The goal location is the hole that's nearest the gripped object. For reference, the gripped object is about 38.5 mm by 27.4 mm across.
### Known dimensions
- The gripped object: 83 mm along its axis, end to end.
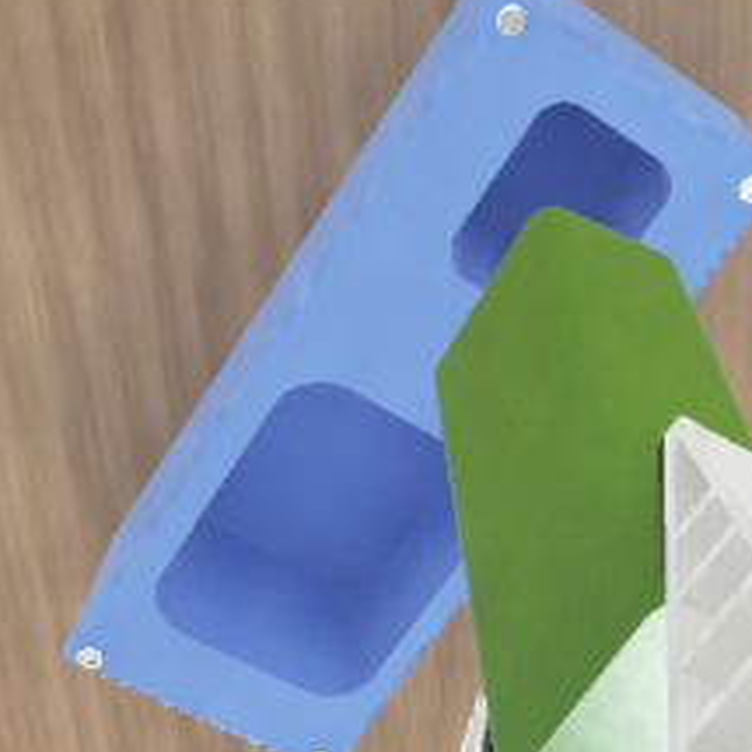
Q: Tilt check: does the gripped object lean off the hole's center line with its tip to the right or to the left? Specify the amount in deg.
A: Left, 4°
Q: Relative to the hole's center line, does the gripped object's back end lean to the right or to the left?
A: Right
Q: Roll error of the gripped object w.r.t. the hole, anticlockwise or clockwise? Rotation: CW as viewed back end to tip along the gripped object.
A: Anticlockwise
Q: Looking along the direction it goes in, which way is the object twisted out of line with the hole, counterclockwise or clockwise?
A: It's twisted 5° counterclockwise out of line.
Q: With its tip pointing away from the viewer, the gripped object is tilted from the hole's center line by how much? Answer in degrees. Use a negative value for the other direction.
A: -13
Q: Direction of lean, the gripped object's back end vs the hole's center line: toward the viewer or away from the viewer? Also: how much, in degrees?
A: Away, 13°
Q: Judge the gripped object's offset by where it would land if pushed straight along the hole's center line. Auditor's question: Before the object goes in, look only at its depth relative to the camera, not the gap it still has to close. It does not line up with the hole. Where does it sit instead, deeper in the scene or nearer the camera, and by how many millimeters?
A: Nearer the camera, 4.1 mm
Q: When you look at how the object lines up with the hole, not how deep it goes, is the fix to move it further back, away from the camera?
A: Yes
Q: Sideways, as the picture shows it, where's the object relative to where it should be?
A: Too far left
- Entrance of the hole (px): (560, 220)
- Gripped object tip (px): (554, 325)
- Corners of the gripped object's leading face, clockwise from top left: (541, 197), (687, 264), (566, 437), (423, 386)
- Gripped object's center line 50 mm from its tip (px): (616, 537)
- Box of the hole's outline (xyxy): [436, 87, 685, 341]
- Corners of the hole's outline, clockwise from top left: (555, 87), (685, 177), (564, 341), (436, 262)
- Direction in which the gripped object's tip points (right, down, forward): [-0.22, -0.61, 0.76]
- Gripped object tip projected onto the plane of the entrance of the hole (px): (534, 205)
